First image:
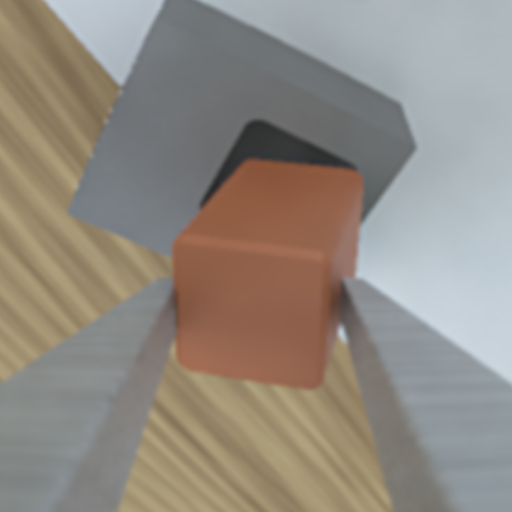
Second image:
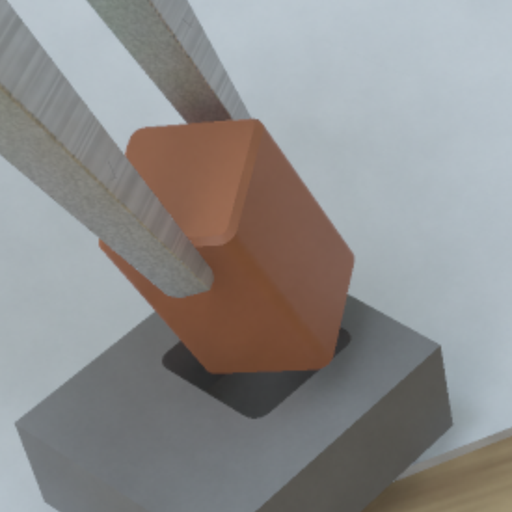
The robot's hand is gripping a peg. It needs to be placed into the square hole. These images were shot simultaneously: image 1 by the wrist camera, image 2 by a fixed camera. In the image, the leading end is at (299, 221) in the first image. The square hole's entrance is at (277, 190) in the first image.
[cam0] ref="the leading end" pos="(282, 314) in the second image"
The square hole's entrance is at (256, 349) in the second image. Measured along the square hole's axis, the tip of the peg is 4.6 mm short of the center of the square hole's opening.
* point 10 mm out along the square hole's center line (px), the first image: (278, 218)
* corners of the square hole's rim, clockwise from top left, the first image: (251, 114), (363, 168), (300, 257), (194, 211)
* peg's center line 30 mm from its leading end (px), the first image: (262, 290)
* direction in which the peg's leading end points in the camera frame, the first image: [0.24, -0.42, 0.88]
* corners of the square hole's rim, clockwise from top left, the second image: (154, 361), (256, 279), (357, 336), (257, 423)
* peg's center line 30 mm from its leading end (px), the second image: (204, 213)
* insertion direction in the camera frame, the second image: [0.04, 0.70, 0.71]
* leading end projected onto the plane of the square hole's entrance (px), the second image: (287, 333)
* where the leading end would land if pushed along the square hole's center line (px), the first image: (299, 208)
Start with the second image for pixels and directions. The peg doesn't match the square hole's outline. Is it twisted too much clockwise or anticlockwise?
anticlockwise
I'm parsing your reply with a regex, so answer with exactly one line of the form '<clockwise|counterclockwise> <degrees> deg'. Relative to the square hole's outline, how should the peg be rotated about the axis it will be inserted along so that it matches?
clockwise 28 deg
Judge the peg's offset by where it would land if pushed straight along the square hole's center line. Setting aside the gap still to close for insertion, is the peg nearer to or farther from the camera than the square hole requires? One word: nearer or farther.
farther
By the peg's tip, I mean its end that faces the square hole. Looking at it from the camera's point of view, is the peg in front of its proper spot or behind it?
behind
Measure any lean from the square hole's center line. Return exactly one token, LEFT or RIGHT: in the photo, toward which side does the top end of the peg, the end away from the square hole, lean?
LEFT
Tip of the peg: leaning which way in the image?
Right
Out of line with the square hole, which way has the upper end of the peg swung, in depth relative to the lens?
Toward the lens
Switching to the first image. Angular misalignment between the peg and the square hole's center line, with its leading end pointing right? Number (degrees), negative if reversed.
13
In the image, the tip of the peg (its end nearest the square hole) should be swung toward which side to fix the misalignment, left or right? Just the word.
left
